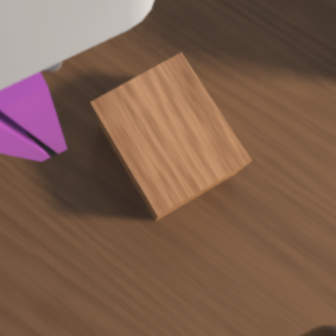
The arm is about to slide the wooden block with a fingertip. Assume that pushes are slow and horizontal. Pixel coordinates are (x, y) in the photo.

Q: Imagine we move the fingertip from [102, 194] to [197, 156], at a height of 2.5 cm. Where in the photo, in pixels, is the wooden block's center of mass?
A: [167, 140]

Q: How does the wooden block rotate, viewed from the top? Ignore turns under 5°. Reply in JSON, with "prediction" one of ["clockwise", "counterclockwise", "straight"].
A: {"prediction": "counterclockwise"}
